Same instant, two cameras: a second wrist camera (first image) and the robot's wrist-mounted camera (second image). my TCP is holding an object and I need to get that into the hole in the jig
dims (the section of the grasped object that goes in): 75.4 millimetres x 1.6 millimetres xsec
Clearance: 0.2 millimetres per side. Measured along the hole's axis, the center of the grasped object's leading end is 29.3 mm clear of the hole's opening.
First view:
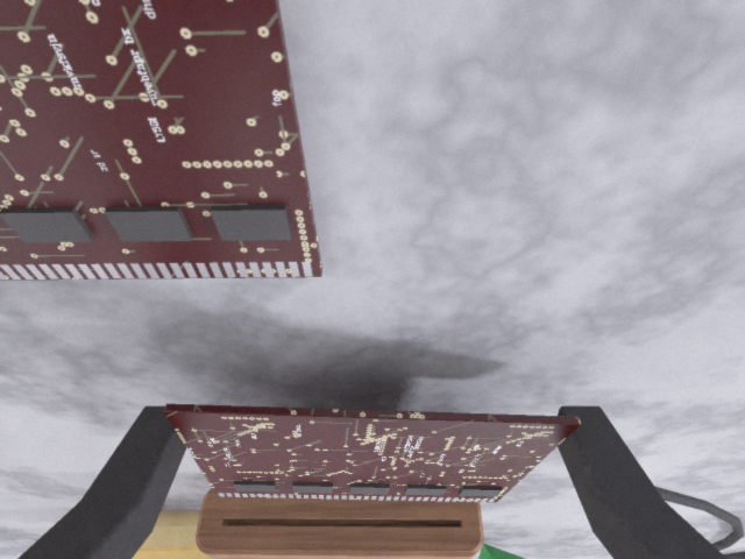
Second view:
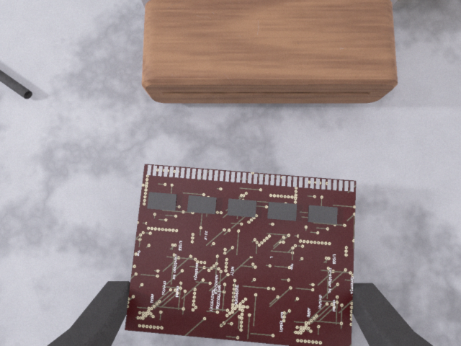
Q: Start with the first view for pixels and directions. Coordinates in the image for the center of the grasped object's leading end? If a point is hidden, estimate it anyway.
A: (359, 496)
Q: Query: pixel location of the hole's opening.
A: (342, 522)
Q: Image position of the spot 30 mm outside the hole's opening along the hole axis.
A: (336, 497)
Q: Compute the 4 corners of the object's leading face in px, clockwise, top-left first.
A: (225, 490), (490, 496), (490, 502), (223, 497)
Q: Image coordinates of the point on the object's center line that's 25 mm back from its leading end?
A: (366, 468)
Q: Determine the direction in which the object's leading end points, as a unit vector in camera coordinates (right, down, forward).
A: [-0.08, 0.61, 0.79]
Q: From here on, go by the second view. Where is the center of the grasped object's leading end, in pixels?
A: (249, 172)
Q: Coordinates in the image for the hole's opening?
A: (265, 93)
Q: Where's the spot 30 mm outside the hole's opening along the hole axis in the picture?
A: (266, 174)
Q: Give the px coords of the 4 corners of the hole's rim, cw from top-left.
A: (165, 92), (367, 92), (364, 94), (166, 94)
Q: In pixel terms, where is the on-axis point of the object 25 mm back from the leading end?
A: (243, 243)
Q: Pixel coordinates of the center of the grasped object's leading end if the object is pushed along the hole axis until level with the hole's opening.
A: (248, 93)
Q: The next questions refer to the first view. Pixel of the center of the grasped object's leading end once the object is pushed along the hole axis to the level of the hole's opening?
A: (361, 521)
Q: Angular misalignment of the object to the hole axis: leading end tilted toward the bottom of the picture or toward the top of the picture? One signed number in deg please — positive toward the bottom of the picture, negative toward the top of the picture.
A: 0
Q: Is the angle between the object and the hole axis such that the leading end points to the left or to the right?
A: left
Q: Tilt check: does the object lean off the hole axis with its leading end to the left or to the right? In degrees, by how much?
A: left, 4°
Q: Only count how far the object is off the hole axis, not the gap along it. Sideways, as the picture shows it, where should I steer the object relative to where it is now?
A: Further left
